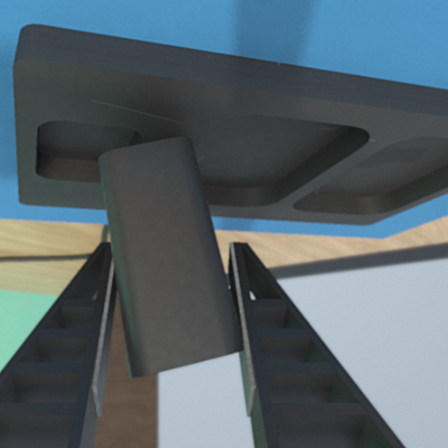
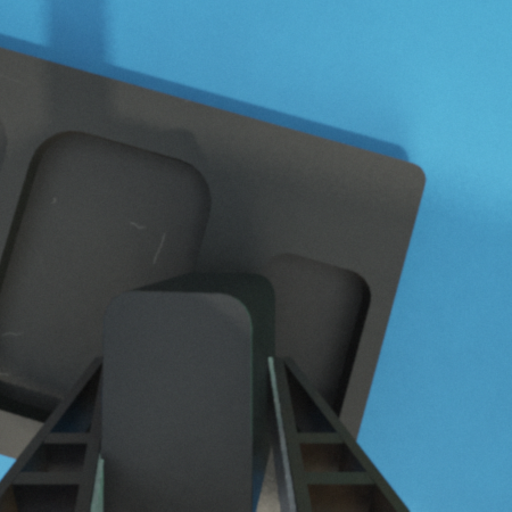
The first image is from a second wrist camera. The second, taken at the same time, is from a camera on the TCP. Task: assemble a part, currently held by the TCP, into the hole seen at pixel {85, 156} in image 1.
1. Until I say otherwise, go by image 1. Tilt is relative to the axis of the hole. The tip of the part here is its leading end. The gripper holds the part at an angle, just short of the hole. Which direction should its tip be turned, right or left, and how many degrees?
Right, 11 degrees
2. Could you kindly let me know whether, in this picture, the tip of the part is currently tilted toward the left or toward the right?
The tip is tilted toward the left.
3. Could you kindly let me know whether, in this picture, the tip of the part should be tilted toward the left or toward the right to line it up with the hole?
The tip should be tilted toward the right.
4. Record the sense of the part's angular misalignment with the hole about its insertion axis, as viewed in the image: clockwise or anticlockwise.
anticlockwise
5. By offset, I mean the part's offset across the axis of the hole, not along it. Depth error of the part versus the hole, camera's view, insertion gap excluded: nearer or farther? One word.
nearer
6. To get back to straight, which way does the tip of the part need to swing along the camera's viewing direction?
Away from the camera
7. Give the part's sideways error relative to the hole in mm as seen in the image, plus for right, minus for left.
+17.9 mm
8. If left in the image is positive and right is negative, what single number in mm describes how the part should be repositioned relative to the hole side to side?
+17.9 mm
